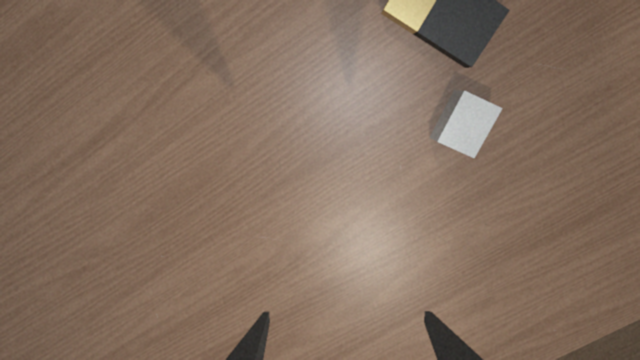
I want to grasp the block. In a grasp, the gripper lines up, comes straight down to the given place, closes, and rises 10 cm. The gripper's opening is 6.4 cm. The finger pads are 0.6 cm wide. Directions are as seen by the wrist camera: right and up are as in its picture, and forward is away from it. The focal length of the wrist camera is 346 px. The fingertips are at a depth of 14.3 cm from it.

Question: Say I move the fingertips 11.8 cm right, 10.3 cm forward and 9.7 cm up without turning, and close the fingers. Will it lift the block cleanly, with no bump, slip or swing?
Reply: No.

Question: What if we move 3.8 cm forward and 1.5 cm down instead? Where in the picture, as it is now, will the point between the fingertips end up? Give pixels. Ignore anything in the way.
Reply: (341, 316)

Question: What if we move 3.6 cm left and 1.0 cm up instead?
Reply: (259, 293)

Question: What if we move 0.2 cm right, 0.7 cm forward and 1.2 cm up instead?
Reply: (351, 282)

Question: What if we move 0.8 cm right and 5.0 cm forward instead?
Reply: (353, 281)

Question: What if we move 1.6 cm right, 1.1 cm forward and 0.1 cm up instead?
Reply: (380, 303)

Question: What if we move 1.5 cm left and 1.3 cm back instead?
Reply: (311, 329)

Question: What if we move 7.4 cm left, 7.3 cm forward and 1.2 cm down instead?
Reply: (219, 289)

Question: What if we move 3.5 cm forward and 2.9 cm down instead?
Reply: (341, 346)
